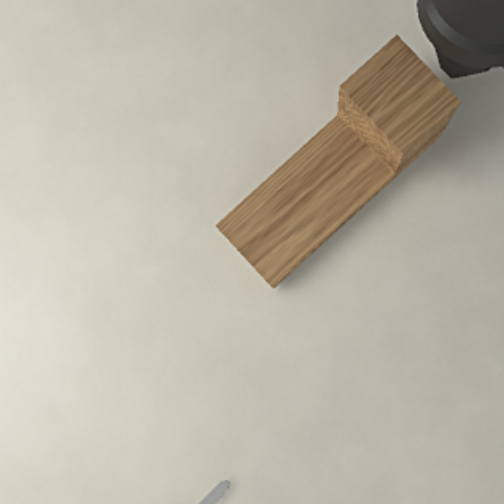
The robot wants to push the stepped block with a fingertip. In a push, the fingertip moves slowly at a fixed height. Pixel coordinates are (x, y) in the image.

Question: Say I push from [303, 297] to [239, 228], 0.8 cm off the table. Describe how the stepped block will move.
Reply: It slides, and turns clockwise by about 25° (seen from above).
